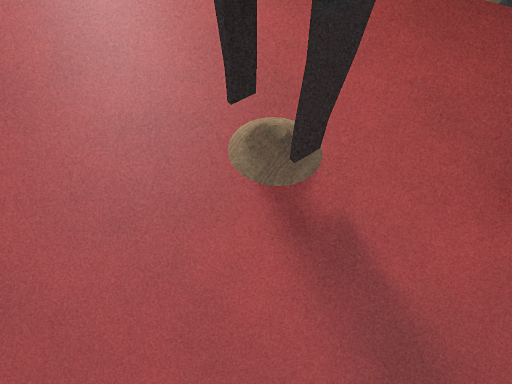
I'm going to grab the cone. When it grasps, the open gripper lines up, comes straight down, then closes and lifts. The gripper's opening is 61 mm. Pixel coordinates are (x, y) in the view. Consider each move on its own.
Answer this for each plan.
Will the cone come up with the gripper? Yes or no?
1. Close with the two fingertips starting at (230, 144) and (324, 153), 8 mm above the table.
No
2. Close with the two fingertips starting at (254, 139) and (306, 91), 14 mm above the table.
No
